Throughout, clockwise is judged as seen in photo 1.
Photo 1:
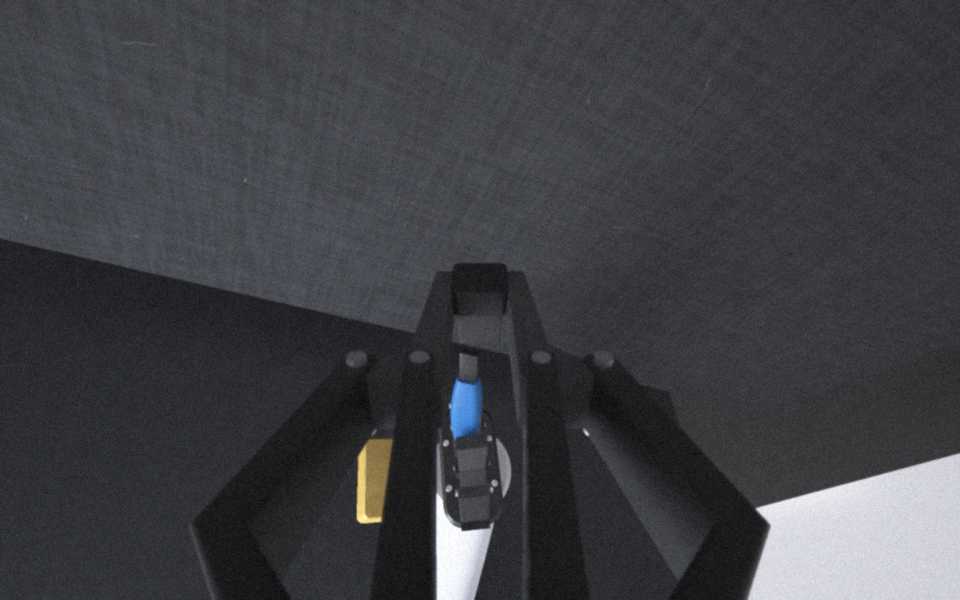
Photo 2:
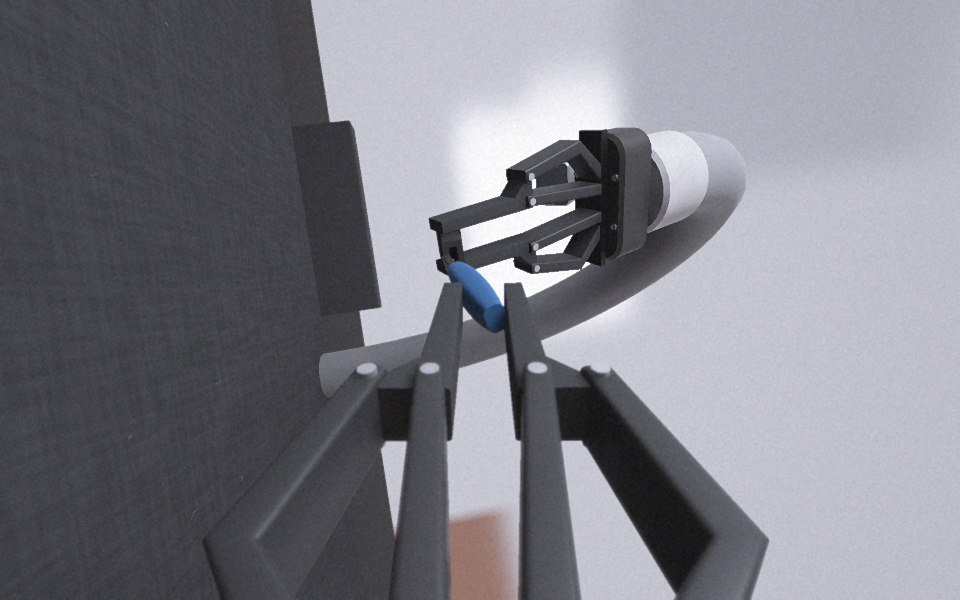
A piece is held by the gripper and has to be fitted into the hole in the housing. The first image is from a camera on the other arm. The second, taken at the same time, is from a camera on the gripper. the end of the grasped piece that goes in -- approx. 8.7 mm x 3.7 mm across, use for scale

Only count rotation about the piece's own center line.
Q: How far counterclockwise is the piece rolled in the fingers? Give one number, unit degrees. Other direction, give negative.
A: -19

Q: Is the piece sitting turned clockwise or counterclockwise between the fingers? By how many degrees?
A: Clockwise, 19°

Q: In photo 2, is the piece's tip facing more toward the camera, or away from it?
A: Away
